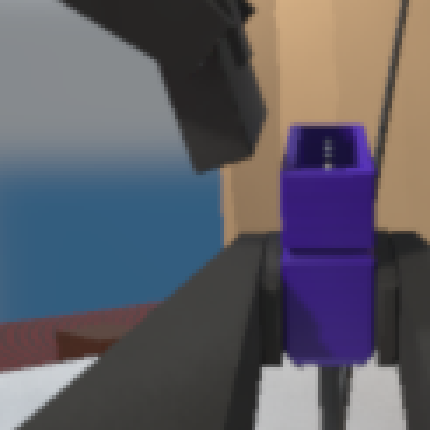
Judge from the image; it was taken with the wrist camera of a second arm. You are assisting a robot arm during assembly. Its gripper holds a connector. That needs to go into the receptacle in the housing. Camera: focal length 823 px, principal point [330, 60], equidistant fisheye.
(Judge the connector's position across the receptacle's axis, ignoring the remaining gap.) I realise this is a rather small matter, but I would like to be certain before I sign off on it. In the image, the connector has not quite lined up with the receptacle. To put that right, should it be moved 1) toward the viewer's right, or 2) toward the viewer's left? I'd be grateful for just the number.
1

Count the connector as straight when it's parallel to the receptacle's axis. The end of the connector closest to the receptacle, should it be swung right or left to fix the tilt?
It should be swung left.

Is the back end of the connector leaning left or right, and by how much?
Left, 17°

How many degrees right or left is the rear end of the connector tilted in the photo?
17° left.

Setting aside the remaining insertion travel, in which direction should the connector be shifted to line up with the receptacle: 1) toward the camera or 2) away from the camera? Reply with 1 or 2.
2

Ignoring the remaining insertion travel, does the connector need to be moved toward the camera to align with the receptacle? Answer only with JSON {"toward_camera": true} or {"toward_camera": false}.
{"toward_camera": false}

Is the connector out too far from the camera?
No
